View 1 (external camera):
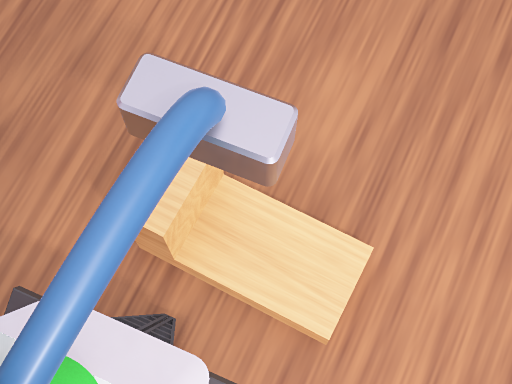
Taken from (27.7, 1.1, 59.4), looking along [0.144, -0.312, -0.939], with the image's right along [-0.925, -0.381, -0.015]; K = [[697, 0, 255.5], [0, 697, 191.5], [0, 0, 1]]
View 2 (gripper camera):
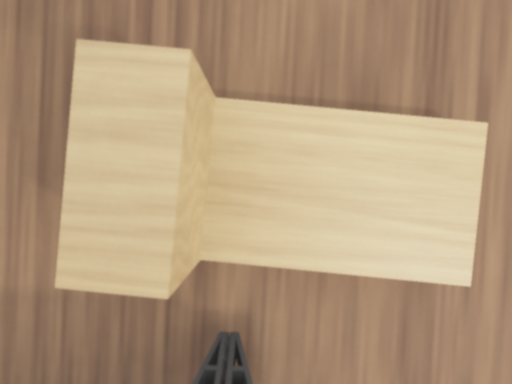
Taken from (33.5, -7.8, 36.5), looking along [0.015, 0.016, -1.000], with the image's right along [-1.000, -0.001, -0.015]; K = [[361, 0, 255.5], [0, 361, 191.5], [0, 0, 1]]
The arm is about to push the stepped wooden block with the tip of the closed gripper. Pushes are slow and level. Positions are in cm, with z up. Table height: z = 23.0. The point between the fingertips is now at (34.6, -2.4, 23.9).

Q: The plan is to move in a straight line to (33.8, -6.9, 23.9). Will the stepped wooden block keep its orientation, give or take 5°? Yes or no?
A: Yes
